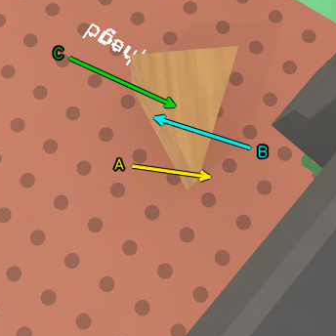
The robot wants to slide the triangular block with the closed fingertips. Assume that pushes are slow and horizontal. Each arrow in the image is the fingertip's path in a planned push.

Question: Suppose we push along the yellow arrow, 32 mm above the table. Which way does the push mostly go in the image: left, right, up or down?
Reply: right

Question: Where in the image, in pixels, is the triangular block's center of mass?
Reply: [183, 106]

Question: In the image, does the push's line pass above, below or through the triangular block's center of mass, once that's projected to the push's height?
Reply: Below it

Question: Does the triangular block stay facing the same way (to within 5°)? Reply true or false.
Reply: false
